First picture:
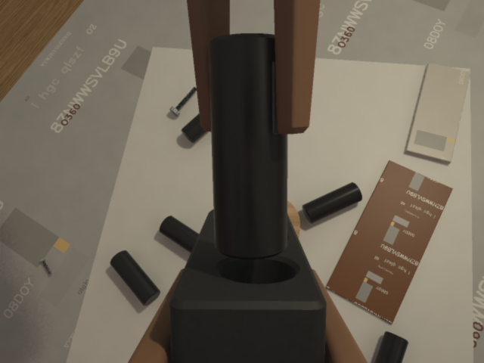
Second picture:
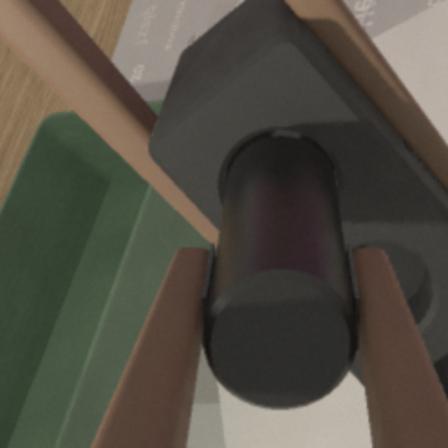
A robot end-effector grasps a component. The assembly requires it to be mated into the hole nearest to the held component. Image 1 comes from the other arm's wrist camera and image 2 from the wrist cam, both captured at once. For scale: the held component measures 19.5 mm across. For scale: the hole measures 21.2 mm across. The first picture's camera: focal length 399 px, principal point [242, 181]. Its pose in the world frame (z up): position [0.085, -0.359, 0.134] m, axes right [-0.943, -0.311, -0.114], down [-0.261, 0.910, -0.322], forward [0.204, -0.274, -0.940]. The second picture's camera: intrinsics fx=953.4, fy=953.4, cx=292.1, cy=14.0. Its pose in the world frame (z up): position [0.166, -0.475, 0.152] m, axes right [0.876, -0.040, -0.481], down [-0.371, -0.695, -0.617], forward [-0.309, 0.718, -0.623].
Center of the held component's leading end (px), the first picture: [250, 247]
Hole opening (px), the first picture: [257, 267]
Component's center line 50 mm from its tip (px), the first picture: [248, 54]
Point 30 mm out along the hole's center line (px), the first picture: [257, 158]
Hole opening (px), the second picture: [280, 185]
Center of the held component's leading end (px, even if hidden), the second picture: [281, 185]
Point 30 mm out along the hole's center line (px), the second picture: [281, 263]
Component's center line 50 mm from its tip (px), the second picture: [280, 330]
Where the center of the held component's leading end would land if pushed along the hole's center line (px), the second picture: [281, 172]
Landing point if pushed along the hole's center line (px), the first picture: [250, 269]
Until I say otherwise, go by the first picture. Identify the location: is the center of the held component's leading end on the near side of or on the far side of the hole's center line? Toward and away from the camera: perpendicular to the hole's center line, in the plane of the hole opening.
Near side
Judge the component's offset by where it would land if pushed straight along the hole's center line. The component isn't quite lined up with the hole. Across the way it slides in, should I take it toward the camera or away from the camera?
away
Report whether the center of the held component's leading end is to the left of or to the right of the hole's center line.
Left
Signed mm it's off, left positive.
1.8 mm
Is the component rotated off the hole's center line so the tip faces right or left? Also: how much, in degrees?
Right, 0.9 deg
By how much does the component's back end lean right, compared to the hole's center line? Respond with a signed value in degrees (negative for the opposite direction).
-0.9
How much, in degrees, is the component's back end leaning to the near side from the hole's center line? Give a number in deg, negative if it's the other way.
1.9
